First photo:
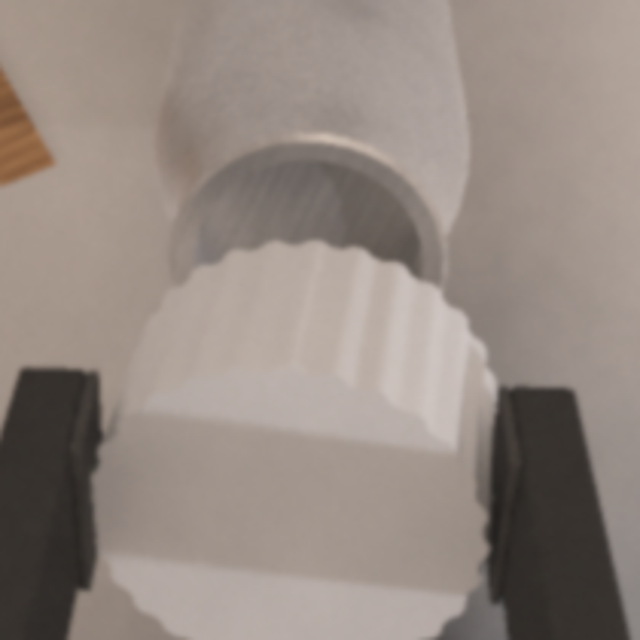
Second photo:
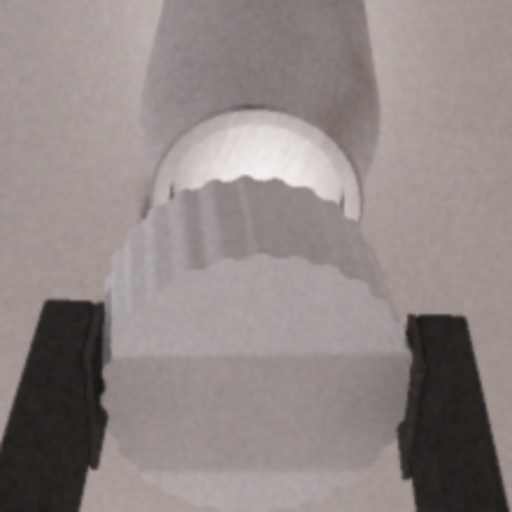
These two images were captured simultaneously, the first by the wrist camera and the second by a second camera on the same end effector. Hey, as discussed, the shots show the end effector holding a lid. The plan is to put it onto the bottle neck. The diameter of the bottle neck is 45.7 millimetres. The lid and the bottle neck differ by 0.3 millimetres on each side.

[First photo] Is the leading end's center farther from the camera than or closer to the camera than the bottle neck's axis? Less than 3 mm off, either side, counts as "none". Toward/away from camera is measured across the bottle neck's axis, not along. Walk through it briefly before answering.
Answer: The first photo: leading end at [314, 399], bottle neck at [308, 266]
The second photo: leading end at [245, 304], bottle neck at [256, 207]
Let g be the gap along the axis, d the offset away from the first photo's camera, and s the offset to the right in the first photo
s ≈ 1.4 mm
In the first photo it looks 18.8 mm out along the axis: 0.48 g + 0.88 d = 18.8
In the second photo it looks 18.1 mm out along the axis: 0.47 g - 0.88 d + 0.02 s = 18.1
Solving: g = 38.8 mm, d = 0.2 mm
=> none

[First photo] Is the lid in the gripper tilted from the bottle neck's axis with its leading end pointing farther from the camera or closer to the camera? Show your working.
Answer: If it were straight, the lid would be seen about 34° from end-on
It's seen about 37° from end-on
Its back end leans 37 - 34 = 3° farther from the camera, so its leading end points closer to the camera
=> Closer
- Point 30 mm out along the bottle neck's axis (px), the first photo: [305, 365]
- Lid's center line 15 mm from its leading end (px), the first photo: [300, 464]
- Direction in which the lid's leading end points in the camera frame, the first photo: [0.10, -0.63, 0.77]
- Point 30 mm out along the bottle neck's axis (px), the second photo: [253, 281]
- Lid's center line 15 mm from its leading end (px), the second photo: [252, 347]
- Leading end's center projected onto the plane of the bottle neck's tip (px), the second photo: [250, 205]
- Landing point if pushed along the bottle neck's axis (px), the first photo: [317, 268]
